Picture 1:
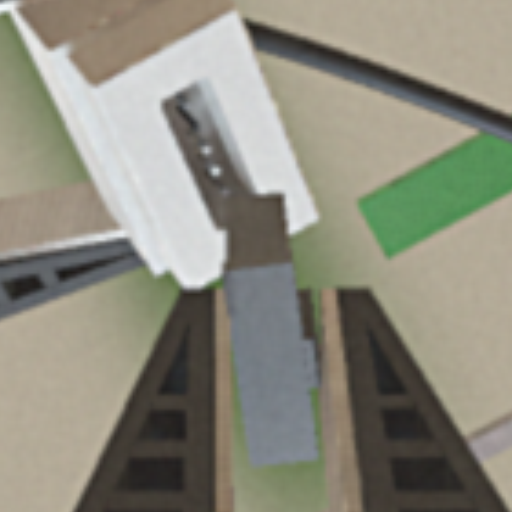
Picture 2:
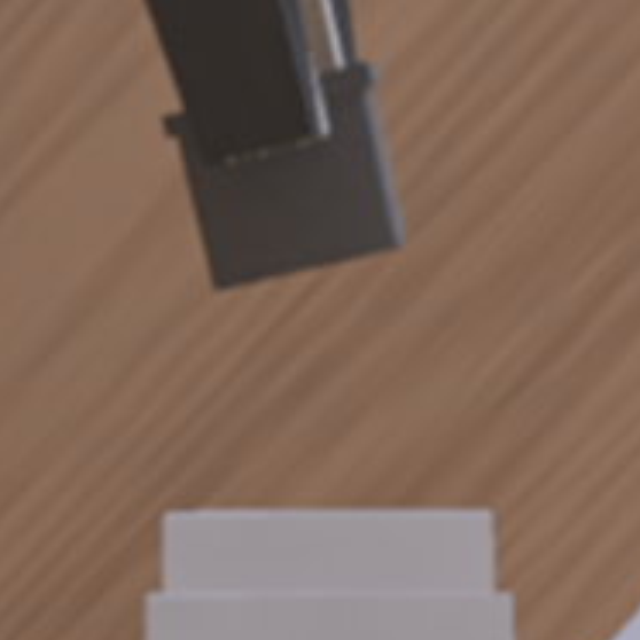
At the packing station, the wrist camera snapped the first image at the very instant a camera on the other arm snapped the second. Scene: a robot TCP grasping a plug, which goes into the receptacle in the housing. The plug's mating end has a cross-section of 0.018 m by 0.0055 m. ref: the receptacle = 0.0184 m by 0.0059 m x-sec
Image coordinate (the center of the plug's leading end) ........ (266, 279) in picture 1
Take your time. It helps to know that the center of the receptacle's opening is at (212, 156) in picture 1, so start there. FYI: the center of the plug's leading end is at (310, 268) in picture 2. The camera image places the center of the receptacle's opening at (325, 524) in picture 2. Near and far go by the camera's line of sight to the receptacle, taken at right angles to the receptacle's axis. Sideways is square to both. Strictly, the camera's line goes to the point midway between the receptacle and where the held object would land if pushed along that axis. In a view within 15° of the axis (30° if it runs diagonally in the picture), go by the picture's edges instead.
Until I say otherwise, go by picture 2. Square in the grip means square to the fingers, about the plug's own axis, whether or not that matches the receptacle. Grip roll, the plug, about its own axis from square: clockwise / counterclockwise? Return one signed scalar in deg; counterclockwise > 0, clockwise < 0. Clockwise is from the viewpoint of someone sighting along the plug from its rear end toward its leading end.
+7
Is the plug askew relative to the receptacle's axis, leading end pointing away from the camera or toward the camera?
Away
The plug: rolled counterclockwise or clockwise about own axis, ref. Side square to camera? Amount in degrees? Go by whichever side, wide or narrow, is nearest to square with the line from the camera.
11° clockwise
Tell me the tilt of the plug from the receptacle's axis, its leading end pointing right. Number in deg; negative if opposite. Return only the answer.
+13
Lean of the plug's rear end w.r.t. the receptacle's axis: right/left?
Left
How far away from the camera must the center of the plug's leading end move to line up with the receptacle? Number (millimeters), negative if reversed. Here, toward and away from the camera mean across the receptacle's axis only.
+4.2
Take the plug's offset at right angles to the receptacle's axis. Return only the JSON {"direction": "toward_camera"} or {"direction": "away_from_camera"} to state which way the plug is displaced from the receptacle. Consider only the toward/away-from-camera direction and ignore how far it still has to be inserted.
{"direction": "toward_camera"}
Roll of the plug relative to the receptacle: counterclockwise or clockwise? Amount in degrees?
14° clockwise
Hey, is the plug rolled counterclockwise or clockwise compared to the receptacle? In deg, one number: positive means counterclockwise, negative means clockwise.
-14
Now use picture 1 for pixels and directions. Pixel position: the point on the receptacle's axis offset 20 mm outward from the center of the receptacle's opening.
(293, 250)
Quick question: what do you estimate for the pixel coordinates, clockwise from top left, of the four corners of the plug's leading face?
(224, 196), (283, 189), (306, 358), (249, 365)
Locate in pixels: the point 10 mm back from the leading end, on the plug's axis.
(269, 331)
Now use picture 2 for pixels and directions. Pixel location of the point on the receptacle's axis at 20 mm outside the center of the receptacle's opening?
(324, 317)
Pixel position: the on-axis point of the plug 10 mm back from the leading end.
(285, 160)
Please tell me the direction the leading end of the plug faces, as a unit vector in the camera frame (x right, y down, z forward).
[0.24, 0.94, 0.24]
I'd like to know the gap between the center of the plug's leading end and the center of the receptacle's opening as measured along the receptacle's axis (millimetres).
23.5
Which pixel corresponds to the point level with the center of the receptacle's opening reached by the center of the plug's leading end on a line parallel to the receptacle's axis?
(311, 517)
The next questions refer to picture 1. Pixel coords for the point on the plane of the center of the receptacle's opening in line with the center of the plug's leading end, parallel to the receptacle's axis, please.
(173, 166)
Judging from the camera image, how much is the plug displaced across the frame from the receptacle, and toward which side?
3.8 mm toward the left
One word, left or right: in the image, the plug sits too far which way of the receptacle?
left
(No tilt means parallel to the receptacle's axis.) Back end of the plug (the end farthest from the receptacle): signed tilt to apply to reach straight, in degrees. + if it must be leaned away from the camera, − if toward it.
18°
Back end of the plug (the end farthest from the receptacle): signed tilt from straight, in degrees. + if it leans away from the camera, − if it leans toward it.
-18°
